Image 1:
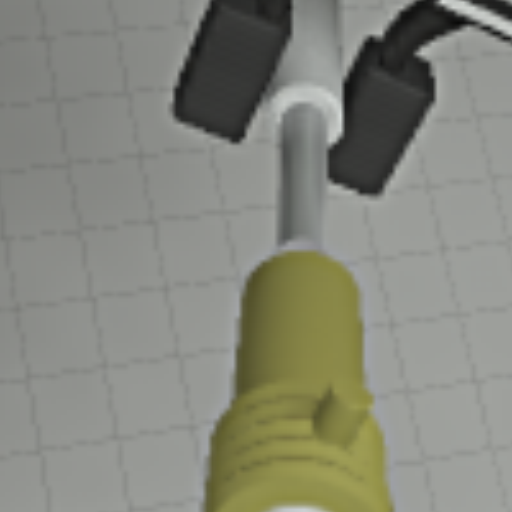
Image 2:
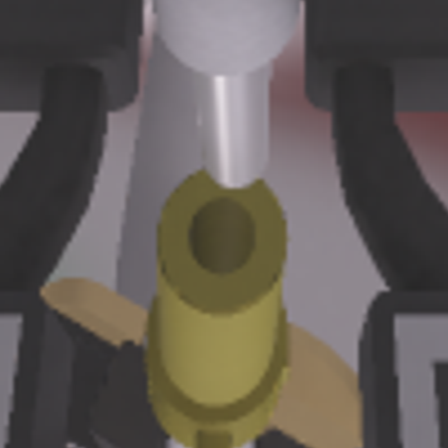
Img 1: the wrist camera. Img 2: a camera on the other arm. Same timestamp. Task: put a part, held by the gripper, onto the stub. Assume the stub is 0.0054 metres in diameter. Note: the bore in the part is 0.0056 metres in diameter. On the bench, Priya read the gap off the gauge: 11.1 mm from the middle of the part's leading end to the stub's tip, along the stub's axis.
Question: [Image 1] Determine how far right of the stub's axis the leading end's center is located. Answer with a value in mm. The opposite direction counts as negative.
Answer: 0
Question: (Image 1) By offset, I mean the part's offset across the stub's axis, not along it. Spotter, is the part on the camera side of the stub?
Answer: Yes
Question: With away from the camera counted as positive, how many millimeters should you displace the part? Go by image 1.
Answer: 3 mm
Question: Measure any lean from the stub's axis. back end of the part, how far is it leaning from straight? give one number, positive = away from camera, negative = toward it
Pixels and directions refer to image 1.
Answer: -6°
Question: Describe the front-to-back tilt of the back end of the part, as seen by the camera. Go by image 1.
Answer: Leaning toward the camera
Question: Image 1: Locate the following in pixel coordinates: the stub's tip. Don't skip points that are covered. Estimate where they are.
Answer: (301, 260)
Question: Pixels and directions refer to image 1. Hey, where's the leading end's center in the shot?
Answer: (301, 301)
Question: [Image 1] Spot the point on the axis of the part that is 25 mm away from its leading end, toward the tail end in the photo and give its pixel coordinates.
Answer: (297, 471)
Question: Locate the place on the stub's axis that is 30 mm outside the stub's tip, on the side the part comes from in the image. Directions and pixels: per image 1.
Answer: (298, 472)
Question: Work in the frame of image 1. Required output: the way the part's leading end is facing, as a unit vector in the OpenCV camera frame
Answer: [-0.02, -0.61, 0.79]
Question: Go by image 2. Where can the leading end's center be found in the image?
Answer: (222, 235)
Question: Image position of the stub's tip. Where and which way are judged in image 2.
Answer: (235, 148)
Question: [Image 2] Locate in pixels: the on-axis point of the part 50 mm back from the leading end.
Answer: (212, 420)
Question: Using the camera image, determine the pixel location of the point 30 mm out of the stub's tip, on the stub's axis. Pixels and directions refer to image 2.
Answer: (241, 255)
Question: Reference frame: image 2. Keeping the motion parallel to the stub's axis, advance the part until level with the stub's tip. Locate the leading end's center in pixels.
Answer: (218, 192)
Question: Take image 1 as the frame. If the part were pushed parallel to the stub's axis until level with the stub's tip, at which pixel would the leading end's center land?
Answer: (302, 233)
